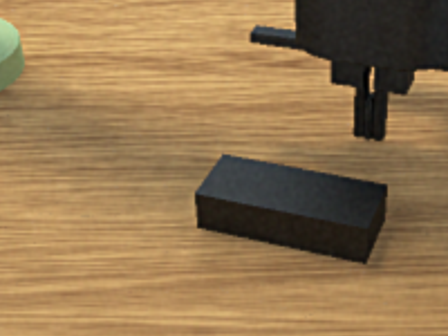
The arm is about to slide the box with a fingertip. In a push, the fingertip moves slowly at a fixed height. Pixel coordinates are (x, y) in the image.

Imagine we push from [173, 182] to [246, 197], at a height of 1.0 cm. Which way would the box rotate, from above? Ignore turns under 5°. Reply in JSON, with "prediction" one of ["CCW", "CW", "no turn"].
{"prediction": "no turn"}

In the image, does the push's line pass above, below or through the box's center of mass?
Through it

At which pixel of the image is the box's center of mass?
[291, 206]
